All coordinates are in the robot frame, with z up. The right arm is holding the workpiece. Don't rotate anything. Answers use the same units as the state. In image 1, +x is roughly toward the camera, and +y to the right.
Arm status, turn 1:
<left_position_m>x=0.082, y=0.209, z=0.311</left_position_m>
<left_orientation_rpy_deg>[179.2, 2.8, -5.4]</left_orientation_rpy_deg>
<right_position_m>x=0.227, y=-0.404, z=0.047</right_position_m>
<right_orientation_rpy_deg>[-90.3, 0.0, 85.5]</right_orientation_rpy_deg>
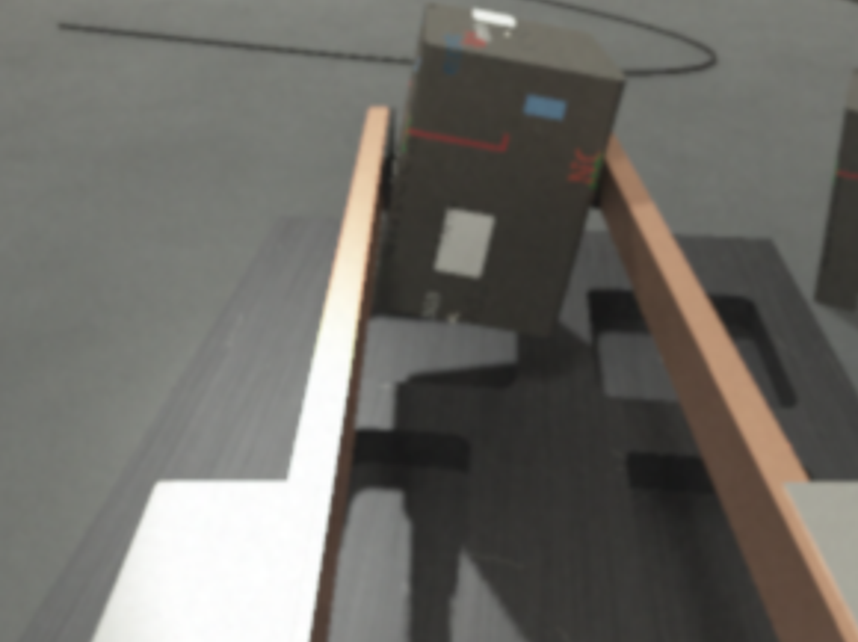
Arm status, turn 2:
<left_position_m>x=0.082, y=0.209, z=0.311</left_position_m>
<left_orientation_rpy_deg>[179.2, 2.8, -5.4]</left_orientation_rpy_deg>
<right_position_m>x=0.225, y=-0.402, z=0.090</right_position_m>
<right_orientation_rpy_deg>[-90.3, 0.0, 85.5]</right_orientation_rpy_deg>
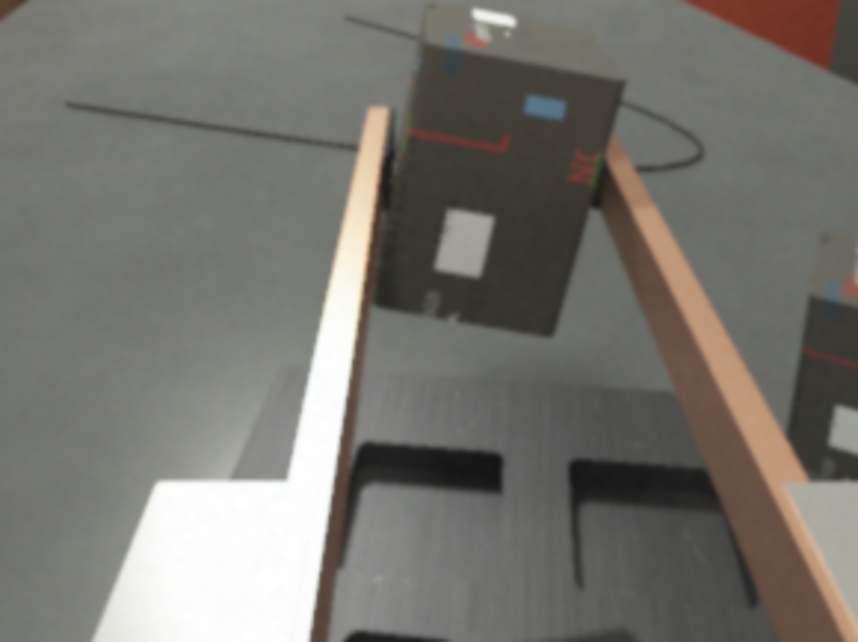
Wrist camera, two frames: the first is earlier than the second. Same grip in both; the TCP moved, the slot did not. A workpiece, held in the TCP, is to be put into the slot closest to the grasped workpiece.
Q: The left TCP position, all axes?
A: x=0.082, y=0.209, z=0.311
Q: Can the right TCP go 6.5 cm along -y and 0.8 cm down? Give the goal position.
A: x=0.225, y=-0.467, z=0.082
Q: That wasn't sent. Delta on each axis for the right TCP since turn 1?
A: x=-0.002, y=0.002, z=0.043
